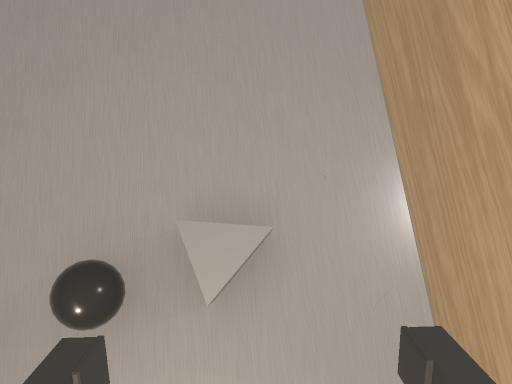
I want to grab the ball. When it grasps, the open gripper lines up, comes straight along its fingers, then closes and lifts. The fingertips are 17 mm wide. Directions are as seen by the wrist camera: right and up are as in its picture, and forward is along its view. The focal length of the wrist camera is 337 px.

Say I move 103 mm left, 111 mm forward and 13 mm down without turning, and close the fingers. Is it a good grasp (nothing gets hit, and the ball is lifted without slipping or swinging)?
Yes

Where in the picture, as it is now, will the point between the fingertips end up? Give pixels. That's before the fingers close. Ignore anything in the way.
[97, 291]

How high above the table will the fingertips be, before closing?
16 mm

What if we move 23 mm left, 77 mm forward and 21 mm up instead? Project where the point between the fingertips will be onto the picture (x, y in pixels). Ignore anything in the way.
[212, 247]

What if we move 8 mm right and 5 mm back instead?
[278, 361]

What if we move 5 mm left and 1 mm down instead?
[238, 358]
